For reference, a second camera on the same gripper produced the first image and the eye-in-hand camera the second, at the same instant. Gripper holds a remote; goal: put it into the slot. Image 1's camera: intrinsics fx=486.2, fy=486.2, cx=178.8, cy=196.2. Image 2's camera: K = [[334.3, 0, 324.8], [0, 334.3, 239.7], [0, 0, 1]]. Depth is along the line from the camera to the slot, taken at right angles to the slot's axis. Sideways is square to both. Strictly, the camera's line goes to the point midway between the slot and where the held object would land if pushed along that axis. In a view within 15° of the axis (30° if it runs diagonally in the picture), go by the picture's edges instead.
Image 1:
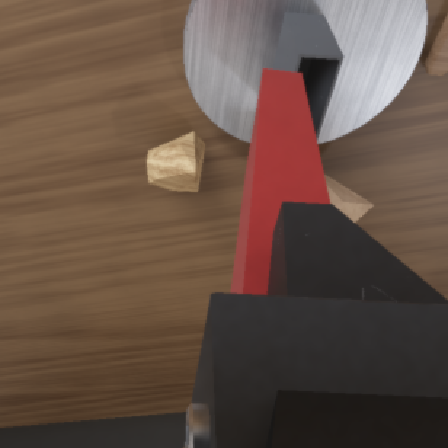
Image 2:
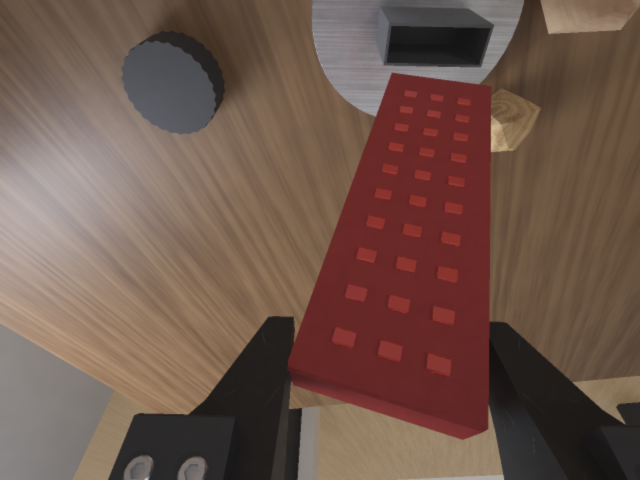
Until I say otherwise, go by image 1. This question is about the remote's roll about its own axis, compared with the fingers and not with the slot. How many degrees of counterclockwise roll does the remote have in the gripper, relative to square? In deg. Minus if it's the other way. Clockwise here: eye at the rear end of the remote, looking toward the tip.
1
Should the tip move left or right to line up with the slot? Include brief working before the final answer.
Tip at [272, 125], slot at [307, 106]
Gap along the axis ≈ 13.7 mm
Pushed straight in, it lands at [268, 105]
Its miss has a component of 37.5 px left
Scale that way ≈ 2.52 px/mm
Offset = 37.5 / 2.52 = 14.9 mm
=> right
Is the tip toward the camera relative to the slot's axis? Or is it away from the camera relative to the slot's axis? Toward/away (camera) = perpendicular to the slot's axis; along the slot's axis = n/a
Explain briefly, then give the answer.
Image 1: tip at [272, 125], slot at [307, 106]
Image 2: tip at [436, 93], slot at [436, 46]
Let g be the gap along the axis, d the offset away from image 1's camera, and s the offset to the right in image 1
s ≈ -14.9 mm
In image 1 it looks 2.3 mm out along the axis: 0.58 g + 0.81 d + 0.05 s = 2.3
In image 2 it looks -12.0 mm across the axis (right is positive): 0.9 d + 0.45 s = -12.0
Solving: g = 13.5 mm, d = -5.9 mm
=> toward
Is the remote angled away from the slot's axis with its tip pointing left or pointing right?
right
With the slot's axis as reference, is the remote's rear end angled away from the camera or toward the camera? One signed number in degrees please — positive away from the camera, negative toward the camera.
-18
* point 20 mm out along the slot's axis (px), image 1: [316, 135]
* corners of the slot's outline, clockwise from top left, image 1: [301, 56], [340, 59], [311, 149], [278, 147]
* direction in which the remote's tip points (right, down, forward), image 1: [0.17, -0.45, 0.88]
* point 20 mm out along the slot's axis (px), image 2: [447, 59]
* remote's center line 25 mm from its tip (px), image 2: [430, 125]
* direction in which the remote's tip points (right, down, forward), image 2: [0.29, -0.77, 0.57]
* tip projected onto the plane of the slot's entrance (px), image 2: [429, 83]
